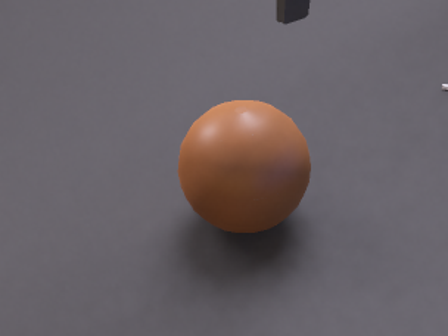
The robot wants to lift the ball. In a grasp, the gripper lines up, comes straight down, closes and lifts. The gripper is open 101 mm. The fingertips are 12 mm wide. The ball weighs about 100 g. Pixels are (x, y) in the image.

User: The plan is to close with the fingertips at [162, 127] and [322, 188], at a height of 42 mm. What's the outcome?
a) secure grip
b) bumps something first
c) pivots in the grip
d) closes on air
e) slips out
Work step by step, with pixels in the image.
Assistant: Way in: clear.
The fingers overlap it by 27 mm from their tips.
Width at the pads: 65 mm
Once gripped, the pads press on it about 10° from head-on.
Weight: about 100 g
Center of mass: [244, 166], 3 mm horizontally from the middle of where it's gripped
The pads can hold that.
Answer: a
